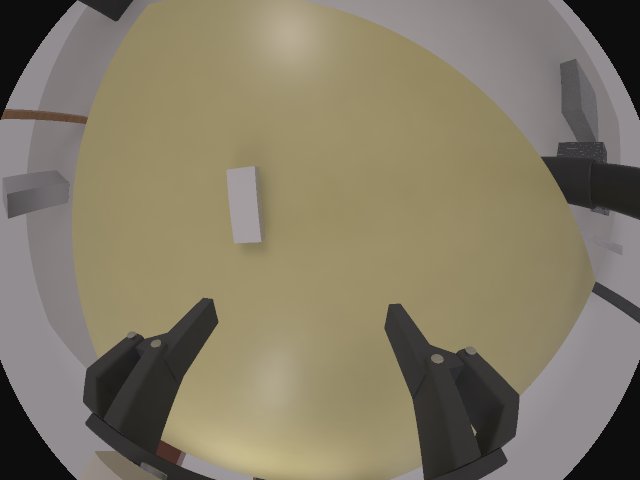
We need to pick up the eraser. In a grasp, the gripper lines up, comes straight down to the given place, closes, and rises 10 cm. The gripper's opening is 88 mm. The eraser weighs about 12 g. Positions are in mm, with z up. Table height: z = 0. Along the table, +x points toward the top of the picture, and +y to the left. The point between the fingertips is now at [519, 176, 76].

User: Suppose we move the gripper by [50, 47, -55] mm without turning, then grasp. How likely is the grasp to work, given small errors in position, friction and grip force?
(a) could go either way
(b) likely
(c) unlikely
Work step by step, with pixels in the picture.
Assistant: Open fingertips: [186, 206] and [299, 203]
Their height above the table: 21 mm
Way in: clear.
Between the pads: nothing. They close 9 mm short of it.
Answer: c
